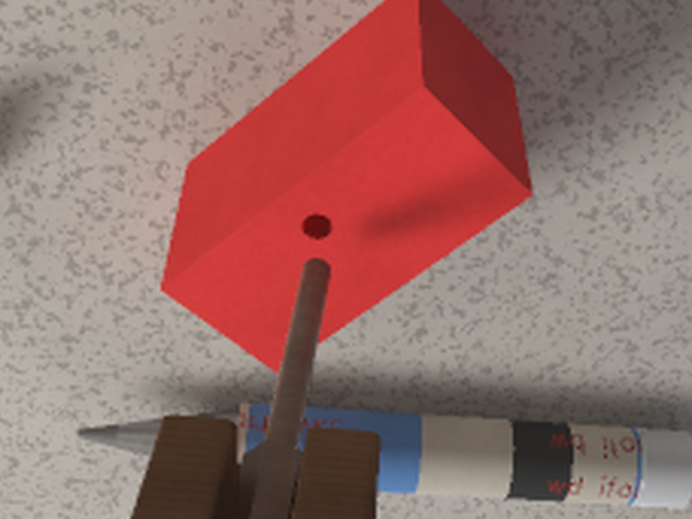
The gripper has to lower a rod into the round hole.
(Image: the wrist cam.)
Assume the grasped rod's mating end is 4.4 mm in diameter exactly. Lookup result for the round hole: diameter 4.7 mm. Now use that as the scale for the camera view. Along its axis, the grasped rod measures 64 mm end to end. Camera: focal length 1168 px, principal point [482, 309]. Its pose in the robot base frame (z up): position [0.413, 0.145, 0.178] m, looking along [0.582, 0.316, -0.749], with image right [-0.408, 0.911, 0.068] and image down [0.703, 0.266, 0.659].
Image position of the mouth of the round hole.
[317, 226]

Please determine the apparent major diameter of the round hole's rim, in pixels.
31 px

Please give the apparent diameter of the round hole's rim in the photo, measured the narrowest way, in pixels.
24 px

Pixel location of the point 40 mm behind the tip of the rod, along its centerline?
[276, 465]

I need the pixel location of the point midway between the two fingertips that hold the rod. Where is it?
[273, 478]

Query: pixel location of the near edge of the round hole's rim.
[317, 214]

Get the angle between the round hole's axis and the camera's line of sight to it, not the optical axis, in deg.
37°

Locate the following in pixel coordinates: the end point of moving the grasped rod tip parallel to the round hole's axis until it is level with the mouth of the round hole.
[318, 246]

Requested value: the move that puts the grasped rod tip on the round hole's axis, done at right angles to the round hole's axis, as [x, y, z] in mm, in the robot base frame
[-3.6, -1.4, 0.0]

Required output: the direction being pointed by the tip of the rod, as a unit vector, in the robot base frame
[0.00, 0.09, -1.00]

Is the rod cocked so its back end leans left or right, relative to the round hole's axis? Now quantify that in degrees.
left, 5°

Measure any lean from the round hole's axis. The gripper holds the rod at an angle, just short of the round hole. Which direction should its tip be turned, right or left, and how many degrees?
Left, 5 degrees

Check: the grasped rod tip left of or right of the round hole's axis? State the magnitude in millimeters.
right, 0.4 mm

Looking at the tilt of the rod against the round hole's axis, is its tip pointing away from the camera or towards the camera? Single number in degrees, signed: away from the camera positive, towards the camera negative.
1

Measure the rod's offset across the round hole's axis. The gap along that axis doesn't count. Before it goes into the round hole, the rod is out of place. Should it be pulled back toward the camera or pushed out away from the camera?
Pulled back

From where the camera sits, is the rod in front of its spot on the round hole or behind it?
behind

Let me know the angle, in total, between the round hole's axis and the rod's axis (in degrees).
5°
